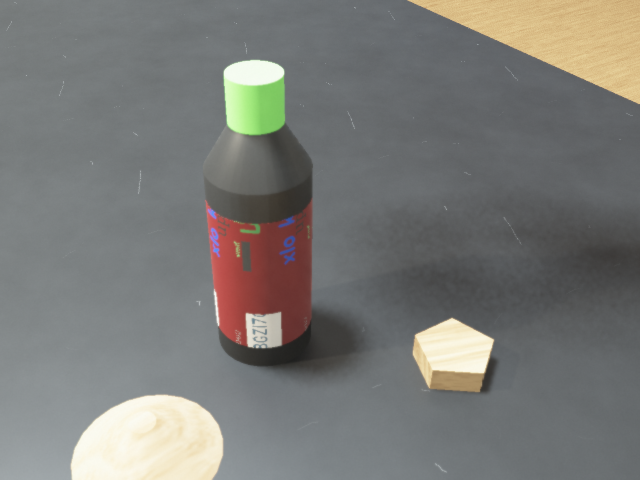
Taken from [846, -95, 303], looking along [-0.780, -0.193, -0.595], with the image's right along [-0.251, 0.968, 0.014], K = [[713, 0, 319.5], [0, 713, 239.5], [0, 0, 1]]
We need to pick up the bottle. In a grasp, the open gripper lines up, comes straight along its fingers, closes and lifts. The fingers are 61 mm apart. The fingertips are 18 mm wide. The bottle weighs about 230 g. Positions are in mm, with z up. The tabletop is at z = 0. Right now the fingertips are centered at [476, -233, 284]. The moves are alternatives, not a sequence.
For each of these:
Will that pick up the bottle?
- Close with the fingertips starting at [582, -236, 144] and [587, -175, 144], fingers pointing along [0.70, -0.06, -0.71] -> Yes
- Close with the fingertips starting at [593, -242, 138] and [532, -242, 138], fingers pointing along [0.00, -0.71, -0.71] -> Yes
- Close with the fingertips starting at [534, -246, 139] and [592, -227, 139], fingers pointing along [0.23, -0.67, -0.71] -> Yes
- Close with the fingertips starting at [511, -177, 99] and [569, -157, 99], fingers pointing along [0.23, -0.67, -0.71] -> No
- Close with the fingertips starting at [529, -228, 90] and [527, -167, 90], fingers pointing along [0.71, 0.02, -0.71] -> No
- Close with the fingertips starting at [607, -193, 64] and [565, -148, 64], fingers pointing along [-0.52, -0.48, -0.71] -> No
